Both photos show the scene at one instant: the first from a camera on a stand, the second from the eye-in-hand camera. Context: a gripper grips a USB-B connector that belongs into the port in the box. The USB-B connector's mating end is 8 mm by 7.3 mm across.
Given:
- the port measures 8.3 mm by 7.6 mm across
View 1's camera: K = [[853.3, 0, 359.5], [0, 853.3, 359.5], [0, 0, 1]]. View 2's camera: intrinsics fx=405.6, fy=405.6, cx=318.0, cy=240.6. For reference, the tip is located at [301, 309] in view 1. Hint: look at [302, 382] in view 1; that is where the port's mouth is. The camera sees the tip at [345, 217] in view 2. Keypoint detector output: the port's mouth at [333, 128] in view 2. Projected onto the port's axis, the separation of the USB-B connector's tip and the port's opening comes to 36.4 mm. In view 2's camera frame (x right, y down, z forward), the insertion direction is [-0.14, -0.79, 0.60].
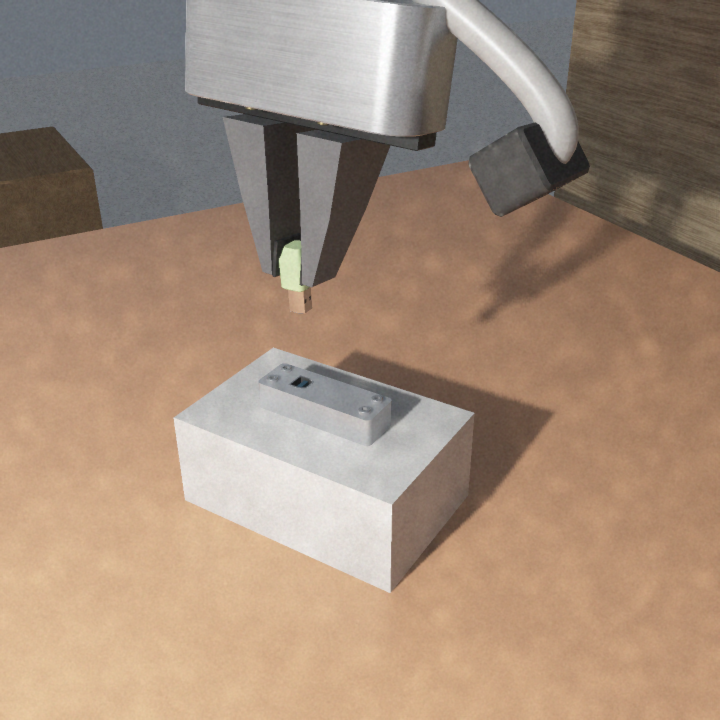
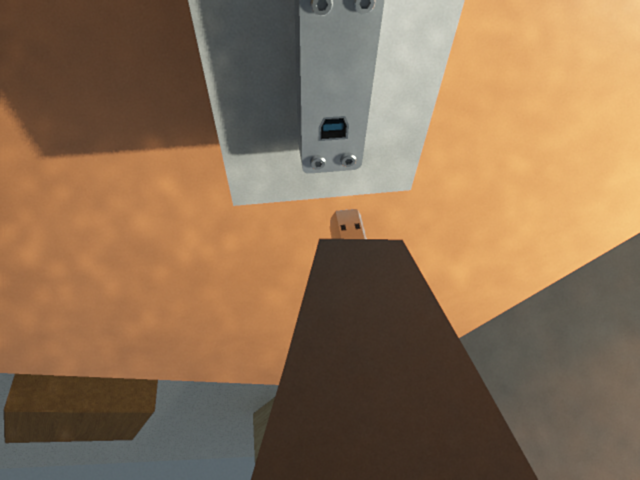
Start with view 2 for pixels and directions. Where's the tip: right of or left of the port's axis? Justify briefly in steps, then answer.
Tip at [345, 217], port at [333, 128]
Gap along the axis ≈ 36.4 mm
Pushed straight in, it lands at [324, 130]
Its miss has a component of 9.3 px left
Scale that way ≈ 3.19 px/mm
Offset = 9.3 / 3.19 = 2.9 mm
Answer: left

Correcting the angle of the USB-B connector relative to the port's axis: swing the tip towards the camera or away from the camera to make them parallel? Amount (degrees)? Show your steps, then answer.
If it were straight, the USB-B connector would be seen about 51° from end-on
It's seen about 53° from end-on
Its rear end leans 53 - 51 = 2° away from the camera, so its tip points towards the camera
Answer: away, 2°
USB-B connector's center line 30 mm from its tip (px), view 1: [296, 246]
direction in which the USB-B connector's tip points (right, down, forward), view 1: [0.04, 0.87, 0.49]
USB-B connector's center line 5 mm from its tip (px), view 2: [348, 233]
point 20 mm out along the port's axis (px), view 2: [345, 172]
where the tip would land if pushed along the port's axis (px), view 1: [305, 379]

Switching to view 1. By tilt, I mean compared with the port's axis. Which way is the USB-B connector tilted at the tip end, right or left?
Right
